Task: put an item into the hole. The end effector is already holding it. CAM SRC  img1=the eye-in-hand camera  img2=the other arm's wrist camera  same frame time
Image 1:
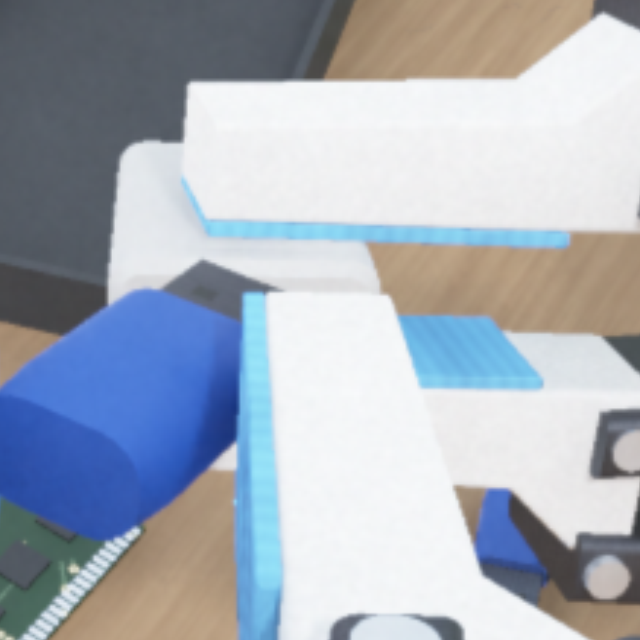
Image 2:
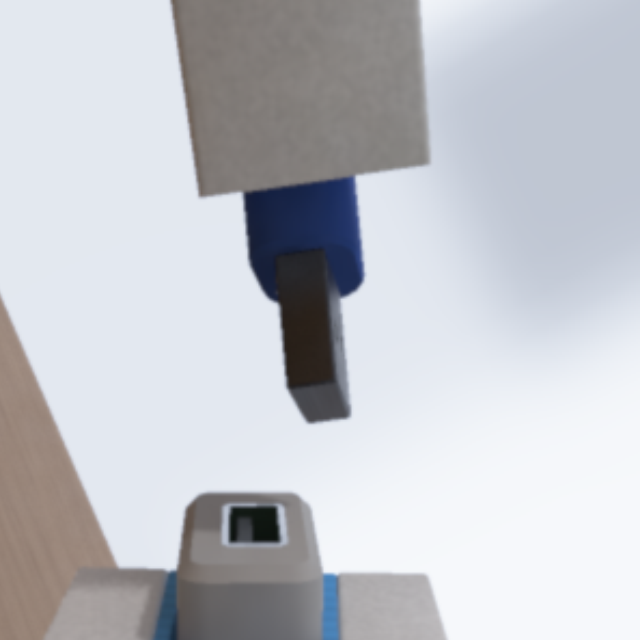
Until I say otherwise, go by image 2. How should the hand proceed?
Swing the item's tail end 6° right and 28° to the near side, pivoting on its leading end. Twist it 10° counterclockwise, as seen from its tail end. Move the item 6.1 mm left. Then guide it straight in.
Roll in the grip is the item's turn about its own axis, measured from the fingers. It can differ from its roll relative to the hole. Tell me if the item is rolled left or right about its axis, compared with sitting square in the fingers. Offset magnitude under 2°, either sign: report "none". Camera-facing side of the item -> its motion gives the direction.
left
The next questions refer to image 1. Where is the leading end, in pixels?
(257, 303)
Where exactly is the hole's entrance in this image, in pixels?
(242, 324)
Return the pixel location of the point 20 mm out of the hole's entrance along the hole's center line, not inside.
(252, 406)
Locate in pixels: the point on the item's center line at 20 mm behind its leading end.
(144, 395)
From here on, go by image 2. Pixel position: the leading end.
(320, 404)
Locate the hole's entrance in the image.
(254, 524)
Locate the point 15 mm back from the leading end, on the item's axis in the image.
(305, 244)
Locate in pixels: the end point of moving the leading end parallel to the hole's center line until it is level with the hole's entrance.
(318, 525)
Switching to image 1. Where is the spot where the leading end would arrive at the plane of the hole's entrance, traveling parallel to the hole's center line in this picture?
(251, 262)
